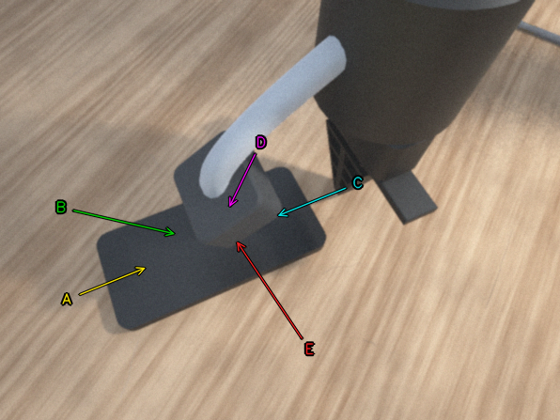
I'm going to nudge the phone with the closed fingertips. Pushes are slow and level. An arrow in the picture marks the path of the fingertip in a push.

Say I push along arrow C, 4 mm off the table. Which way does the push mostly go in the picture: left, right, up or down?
left

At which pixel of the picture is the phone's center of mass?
[212, 242]

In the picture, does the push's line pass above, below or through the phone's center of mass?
Through it

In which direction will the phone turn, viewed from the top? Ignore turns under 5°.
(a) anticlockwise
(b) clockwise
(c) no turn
c
